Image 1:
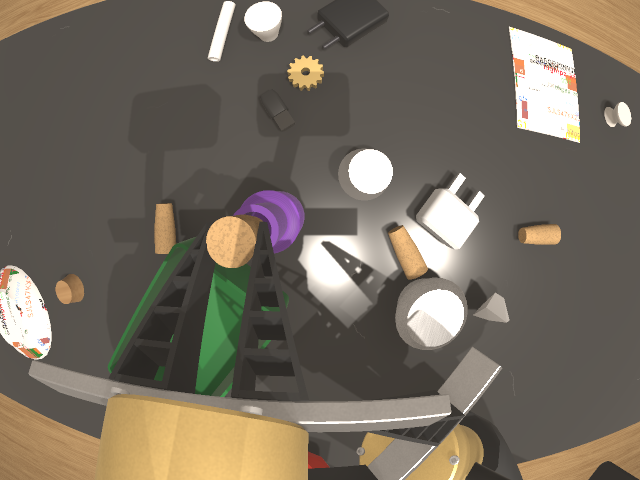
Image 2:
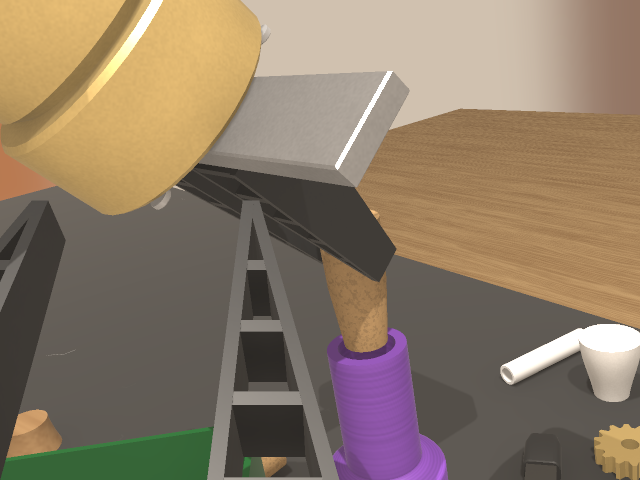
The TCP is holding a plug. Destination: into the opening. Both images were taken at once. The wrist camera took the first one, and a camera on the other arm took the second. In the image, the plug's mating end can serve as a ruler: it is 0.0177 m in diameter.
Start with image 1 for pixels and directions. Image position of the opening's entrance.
(253, 230)
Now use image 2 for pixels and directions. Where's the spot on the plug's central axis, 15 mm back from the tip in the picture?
(359, 297)
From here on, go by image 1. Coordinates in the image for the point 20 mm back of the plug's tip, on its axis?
(243, 235)
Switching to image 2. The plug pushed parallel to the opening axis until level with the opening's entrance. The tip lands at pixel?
(366, 344)
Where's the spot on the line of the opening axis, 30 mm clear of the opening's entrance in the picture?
(352, 254)
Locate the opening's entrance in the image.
(366, 345)
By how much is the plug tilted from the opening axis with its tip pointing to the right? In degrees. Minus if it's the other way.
0.0
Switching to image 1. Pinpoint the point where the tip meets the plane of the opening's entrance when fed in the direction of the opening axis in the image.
(253, 230)
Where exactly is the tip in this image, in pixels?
(252, 230)
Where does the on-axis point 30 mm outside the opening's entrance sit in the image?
(237, 238)
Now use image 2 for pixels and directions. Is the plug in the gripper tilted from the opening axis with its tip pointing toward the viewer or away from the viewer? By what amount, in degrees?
away, 0.1 degrees
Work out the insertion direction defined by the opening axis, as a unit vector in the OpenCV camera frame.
[0.16, 0.93, 0.32]
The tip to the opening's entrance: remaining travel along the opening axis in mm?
1.2 mm
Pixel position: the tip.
(366, 341)
